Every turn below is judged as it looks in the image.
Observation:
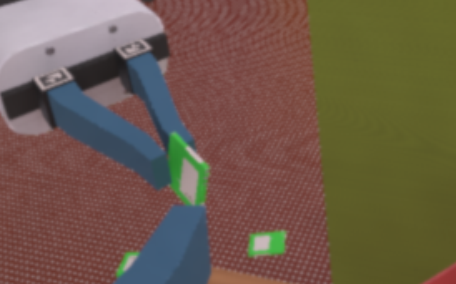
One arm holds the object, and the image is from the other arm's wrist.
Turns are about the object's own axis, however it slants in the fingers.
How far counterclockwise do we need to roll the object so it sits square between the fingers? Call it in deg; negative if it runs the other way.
16
